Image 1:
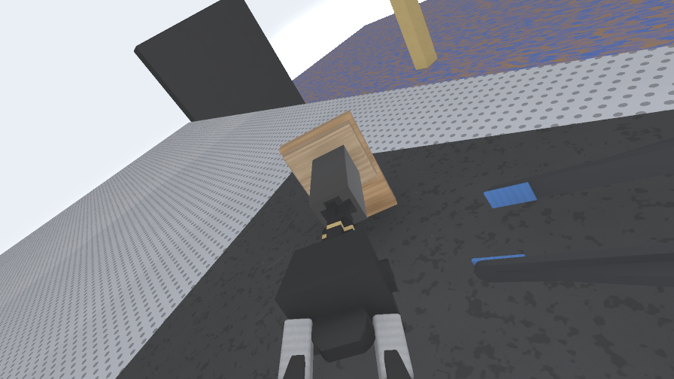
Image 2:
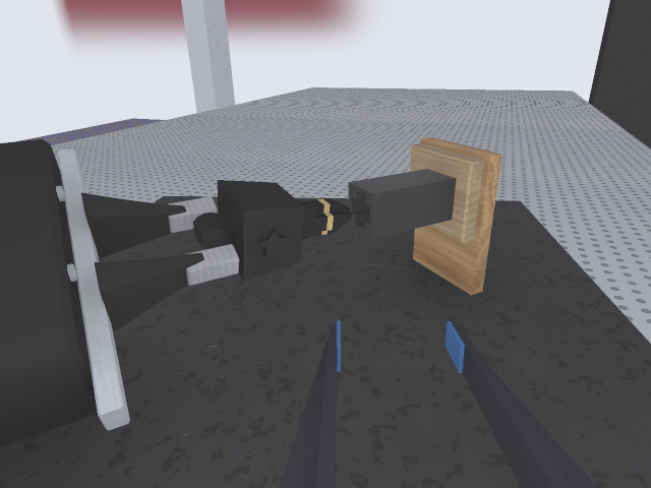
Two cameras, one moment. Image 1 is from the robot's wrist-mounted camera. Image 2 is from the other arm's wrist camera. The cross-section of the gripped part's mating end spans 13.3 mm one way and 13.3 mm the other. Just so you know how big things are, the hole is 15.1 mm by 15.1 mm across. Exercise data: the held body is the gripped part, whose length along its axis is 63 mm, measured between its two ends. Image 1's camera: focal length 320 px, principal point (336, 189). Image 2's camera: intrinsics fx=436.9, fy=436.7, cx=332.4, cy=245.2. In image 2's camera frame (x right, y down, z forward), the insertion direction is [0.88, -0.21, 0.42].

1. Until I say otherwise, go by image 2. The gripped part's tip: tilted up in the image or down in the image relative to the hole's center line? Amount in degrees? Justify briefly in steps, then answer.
Tip at (347, 213)
50 mm back along its center line: (233, 228)
If it were straight, that would be at (233, 237)
The difference has a component of 8.1 px up in the image
At about 2.67 px/mm, that's 8.1 / 2.67 = 3.0 mm
Its tail end leans asin(3.0 / 50) = 3° that way, so its tip points down in the image
=> down, 3°
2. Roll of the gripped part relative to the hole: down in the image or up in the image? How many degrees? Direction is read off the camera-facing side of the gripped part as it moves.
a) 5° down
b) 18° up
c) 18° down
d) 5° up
a
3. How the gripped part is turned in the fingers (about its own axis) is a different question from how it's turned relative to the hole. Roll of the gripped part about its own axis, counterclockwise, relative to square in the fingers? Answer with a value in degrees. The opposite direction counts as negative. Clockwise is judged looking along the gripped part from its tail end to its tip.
20
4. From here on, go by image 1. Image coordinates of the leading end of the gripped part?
(339, 220)
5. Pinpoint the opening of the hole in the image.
(338, 211)
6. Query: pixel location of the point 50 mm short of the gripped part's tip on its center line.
(342, 312)
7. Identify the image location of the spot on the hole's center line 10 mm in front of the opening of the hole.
(339, 225)
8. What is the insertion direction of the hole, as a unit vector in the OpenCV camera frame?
[-0.03, -0.53, 0.85]
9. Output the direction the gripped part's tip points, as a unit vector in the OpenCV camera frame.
[-0.01, -0.47, 0.88]
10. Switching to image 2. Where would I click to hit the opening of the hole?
(360, 209)
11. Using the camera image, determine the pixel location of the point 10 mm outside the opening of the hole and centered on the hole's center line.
(339, 214)
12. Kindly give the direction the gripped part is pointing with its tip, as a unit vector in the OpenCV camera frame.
[0.87, -0.15, 0.47]
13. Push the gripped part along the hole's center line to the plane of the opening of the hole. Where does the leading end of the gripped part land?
(360, 211)
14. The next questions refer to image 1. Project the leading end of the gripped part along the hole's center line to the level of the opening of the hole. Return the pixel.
(339, 212)
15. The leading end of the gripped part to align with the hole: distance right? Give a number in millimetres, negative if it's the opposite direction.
-0.2
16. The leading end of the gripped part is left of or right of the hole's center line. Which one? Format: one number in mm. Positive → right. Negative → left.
0.2
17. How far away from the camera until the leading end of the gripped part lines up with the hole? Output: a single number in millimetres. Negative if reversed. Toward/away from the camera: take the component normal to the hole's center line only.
-0.4
